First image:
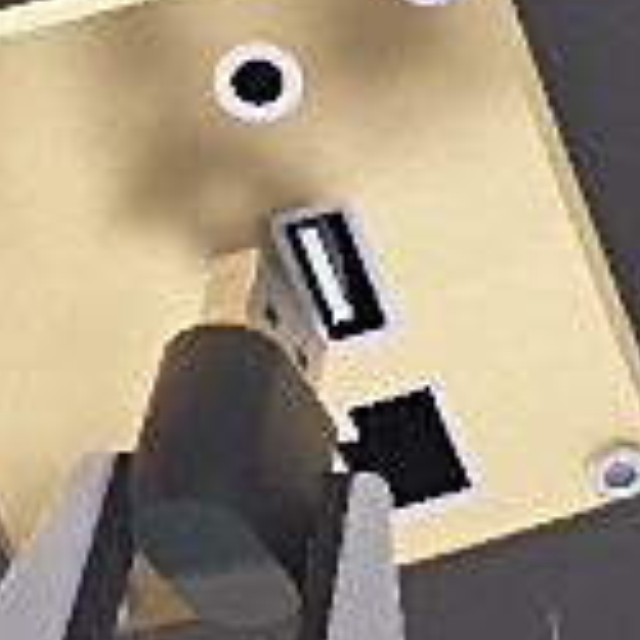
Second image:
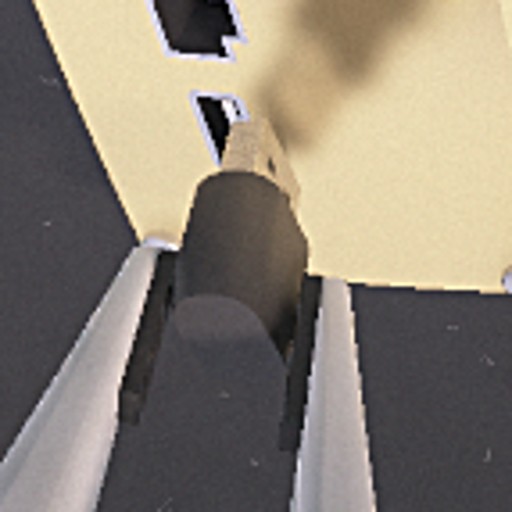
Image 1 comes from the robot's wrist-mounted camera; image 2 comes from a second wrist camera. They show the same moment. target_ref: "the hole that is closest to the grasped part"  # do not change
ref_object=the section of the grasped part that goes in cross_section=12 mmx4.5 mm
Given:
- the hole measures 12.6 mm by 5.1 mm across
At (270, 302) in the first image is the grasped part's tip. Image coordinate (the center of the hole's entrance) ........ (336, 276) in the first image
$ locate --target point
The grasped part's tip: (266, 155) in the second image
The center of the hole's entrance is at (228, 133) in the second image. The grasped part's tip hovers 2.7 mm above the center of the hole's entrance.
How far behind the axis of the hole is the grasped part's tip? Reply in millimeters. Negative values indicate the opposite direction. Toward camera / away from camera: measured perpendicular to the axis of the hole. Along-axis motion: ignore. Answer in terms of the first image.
0.6

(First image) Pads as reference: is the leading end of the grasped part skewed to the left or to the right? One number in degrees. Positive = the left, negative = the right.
0.0

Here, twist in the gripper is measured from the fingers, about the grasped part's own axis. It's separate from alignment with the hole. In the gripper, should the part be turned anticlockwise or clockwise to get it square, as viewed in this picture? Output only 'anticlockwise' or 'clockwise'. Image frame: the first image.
clockwise

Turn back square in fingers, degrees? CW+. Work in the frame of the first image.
+25.3°

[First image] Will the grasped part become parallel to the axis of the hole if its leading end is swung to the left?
Yes

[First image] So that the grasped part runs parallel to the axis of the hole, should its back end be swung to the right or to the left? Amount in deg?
10.2° right

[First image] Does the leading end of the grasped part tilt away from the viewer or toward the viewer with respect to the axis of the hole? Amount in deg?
9.8° toward

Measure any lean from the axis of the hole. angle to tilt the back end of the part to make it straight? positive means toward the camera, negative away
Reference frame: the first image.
+9.8°

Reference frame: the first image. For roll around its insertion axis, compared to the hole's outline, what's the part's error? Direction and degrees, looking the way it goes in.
Counterclockwise 8.0°

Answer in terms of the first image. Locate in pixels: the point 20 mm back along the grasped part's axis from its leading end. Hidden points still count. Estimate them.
(236, 460)

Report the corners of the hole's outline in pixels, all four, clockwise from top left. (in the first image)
(281, 225), (341, 208), (389, 326), (331, 342)

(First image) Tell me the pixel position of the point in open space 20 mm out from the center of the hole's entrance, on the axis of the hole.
(355, 395)

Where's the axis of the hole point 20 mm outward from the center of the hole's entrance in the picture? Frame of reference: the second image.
(169, 251)

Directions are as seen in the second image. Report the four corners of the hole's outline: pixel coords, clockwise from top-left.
(195, 95), (235, 99), (261, 168), (222, 164)

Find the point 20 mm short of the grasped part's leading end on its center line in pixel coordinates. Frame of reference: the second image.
(243, 267)

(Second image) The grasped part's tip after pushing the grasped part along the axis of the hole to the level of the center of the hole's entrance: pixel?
(273, 140)

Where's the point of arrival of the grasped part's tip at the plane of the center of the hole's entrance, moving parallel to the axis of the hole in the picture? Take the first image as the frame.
(269, 288)

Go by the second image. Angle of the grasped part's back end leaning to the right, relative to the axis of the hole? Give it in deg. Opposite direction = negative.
7.1

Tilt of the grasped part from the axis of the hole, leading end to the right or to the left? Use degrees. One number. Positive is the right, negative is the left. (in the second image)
-7.1
